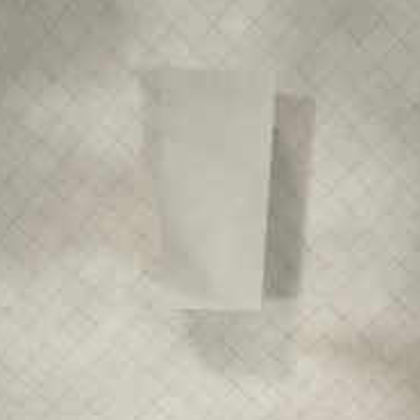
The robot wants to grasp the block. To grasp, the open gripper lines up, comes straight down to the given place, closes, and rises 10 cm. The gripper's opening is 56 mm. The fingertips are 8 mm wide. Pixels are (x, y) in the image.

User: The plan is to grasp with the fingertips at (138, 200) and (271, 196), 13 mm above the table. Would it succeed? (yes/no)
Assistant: yes
